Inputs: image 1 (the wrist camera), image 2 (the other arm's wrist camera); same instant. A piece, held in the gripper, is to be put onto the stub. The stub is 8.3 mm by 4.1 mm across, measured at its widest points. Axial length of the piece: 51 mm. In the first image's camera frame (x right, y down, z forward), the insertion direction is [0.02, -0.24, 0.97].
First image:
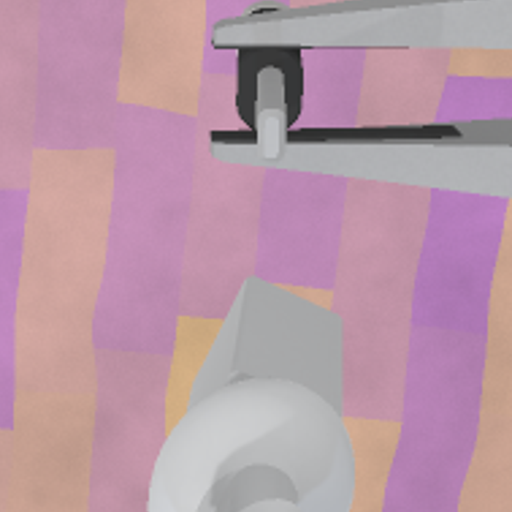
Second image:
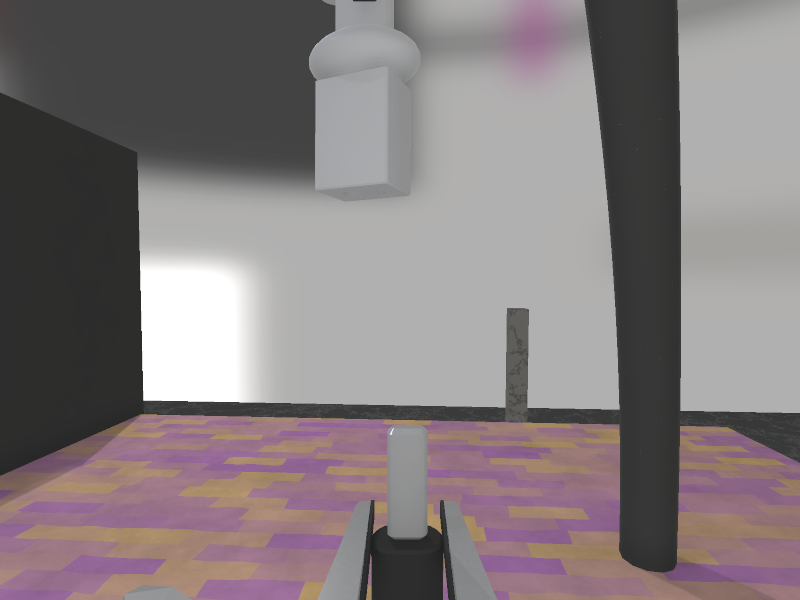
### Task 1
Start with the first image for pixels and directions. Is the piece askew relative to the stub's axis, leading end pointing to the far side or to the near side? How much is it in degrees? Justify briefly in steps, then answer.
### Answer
If it were straight, the piece would be seen about 29° from end-on
It's seen about 28° from end-on
Its back end leans 29 - 28 = 1° to the near side, so its leading end points to the far side
Answer: Far side, 1°
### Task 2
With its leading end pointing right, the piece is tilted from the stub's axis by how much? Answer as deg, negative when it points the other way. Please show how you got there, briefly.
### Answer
Leading end at [266, 353]
20 mm back along its center line: [254, 455]
If it were straight, that would be at [268, 457]
The difference has a component of 13.5 px left
At about 10.49 px/mm, that's 13.5 / 10.49 = 1.3 mm
Its back end leans asin(1.3 / 20) = 4° that way, so its leading end points right
Answer: +4
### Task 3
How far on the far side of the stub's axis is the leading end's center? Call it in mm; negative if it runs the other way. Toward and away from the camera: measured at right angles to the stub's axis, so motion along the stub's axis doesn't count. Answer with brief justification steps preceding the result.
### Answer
The first image: leading end at [266, 353], stub at [271, 138]
The second image: leading end at [363, 193], stub at [407, 426]
Let g be the gap along the axis, d the offset away from the first image's camera, and s the offset to the right in the first image
s ≈ -1.4 mm
In the first image it looks 23.5 mm out along the axis: 0.33 g + 0.94 d + 0.01 s = 23.5
In the second image it looks 44.7 mm out along the axis: 0.95 g - 0.02 d - 0.32 s = 44.7
Solving: g = 46.8 mm, d = 8.6 mm
Answer: +8.6
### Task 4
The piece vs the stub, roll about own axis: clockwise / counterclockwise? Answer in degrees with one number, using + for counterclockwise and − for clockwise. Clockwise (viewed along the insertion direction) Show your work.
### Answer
Across its leading end, its midline runs from [218, 331] to [314, 375]
Matched to the stub, that would run from [214, 349] to [319, 356]
So it's rolled about 23° clockwise
Answer: -23
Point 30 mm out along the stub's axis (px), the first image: [274, 220]
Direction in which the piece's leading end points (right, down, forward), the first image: [0.08, -0.24, 0.97]
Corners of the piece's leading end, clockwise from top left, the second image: [313, 190], [387, 182], [411, 195], [344, 202]
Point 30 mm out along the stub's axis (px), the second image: [407, 278]
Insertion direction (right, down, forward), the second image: [0.00, 1.00, 0.08]
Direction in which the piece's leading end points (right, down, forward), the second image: [0.00, 1.00, 0.01]
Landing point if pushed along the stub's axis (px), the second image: [365, 425]
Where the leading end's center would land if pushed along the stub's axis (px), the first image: [263, 193]
